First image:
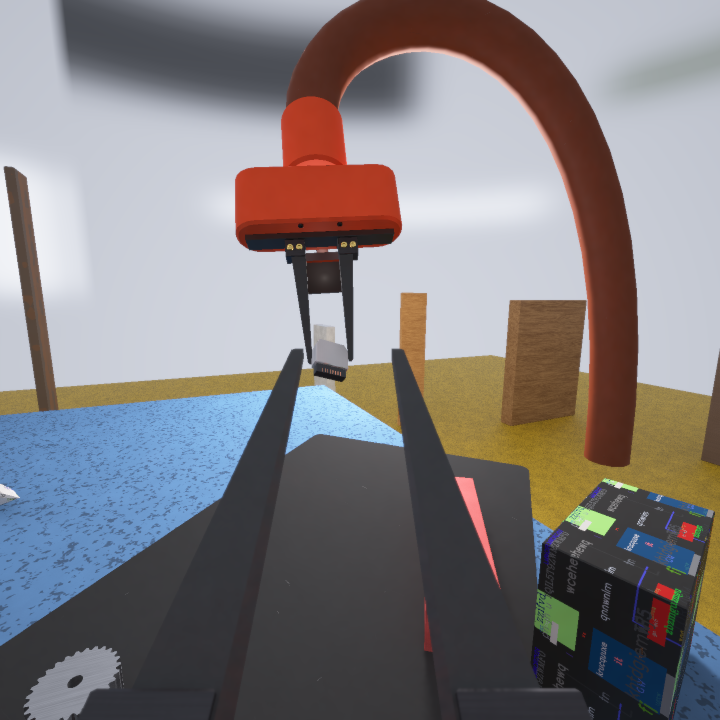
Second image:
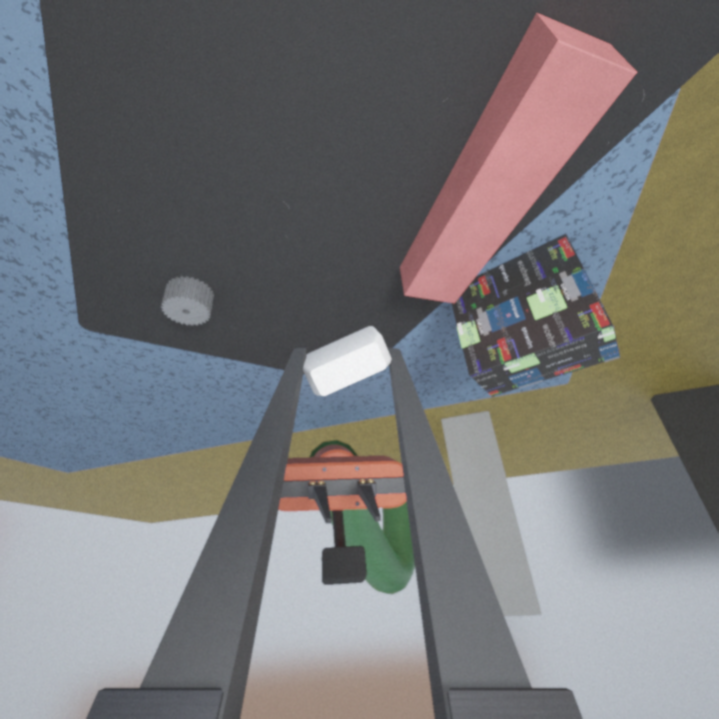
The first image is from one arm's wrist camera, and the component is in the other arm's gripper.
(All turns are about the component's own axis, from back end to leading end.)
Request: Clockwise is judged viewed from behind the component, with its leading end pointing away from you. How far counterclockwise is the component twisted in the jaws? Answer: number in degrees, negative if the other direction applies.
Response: 24
